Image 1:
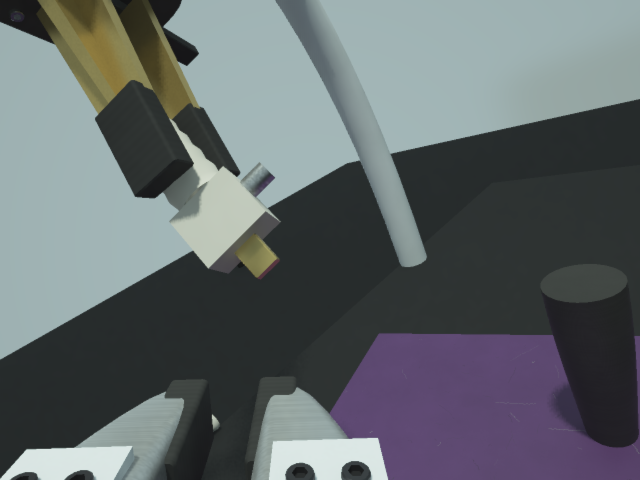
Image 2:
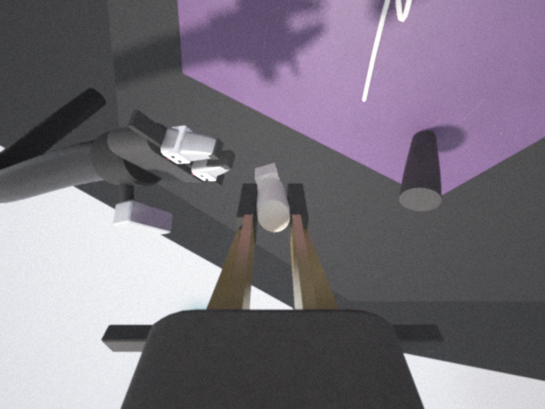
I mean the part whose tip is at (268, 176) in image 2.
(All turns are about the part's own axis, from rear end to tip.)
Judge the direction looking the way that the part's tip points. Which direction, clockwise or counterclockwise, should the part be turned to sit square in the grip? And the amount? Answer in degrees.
clockwise, 15°

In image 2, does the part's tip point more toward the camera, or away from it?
away

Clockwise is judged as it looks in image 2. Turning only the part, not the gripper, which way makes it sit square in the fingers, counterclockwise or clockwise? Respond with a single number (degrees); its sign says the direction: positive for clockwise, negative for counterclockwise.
15
